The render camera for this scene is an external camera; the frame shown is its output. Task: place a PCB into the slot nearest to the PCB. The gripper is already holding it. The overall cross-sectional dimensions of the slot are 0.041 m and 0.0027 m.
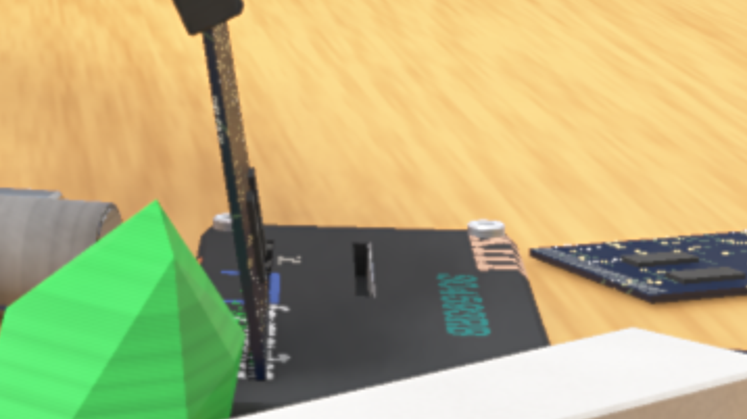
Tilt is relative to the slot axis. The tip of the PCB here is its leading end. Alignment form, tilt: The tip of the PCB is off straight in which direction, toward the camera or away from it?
The tip is off straight by 4° away from the camera.
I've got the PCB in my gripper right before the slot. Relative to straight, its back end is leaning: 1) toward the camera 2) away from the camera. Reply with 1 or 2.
1
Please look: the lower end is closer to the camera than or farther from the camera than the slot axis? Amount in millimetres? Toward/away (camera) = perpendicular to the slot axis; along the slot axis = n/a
Closer, 1.8 mm
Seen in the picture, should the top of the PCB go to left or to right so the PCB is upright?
right
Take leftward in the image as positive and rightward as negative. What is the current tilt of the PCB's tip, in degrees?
-10°
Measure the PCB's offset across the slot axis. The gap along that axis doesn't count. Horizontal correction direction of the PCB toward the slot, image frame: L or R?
L
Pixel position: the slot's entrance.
[256, 345]
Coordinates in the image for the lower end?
[263, 338]
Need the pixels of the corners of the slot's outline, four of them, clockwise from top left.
[250, 312], [268, 313], [263, 380], [244, 380]
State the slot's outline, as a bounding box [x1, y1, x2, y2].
[244, 312, 268, 380]
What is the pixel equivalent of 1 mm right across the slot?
6.7
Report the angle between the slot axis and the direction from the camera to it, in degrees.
76 degrees
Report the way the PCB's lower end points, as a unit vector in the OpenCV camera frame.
[0.18, 0.96, 0.23]
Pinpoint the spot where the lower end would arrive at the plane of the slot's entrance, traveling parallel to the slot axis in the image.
[263, 348]
